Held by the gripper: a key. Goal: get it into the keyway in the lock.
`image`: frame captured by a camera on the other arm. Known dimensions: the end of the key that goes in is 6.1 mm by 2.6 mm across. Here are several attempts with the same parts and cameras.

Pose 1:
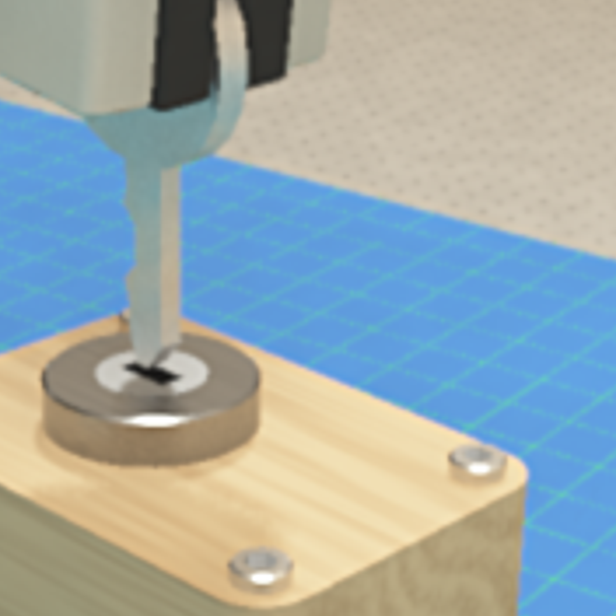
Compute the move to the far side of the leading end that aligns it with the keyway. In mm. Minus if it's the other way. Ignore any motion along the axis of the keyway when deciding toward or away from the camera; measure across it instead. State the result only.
0.0
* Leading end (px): x=151, y=361
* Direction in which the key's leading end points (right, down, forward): [-0.04, 0.92, 0.40]

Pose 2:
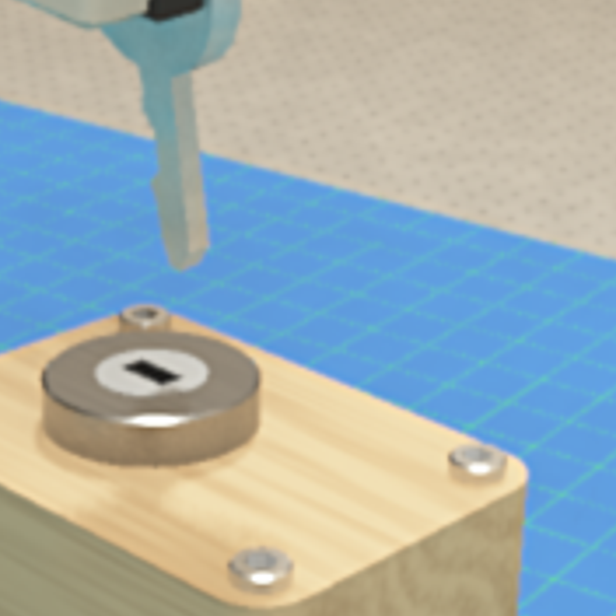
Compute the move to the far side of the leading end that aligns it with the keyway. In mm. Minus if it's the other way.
-3.1
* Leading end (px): x=185, y=264
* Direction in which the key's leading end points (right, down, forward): [0.05, 0.87, 0.49]

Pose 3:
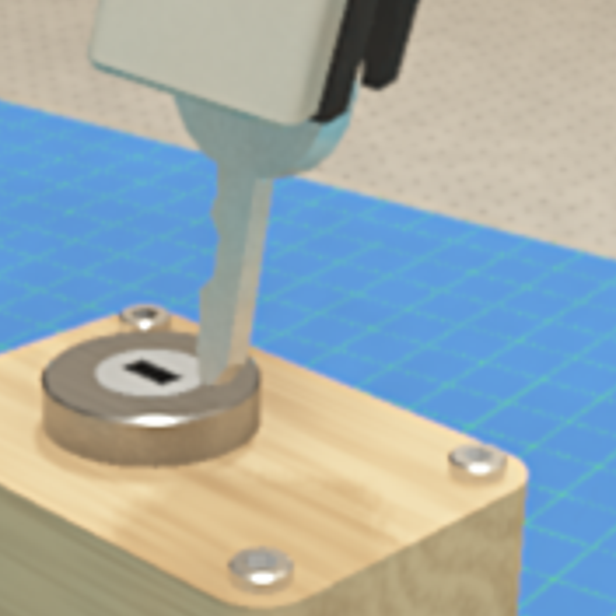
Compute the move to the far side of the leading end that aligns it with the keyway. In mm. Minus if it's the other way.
7.9
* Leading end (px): x=214, y=381
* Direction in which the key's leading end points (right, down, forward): [-0.16, 0.94, 0.31]
